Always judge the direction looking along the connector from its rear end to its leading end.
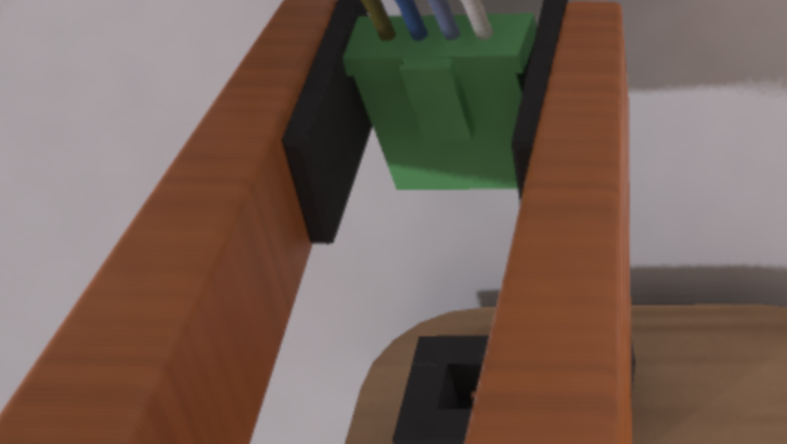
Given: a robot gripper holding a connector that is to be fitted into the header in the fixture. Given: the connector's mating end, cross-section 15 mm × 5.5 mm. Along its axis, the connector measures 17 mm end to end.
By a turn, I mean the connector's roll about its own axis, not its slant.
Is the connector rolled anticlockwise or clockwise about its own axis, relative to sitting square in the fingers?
clockwise
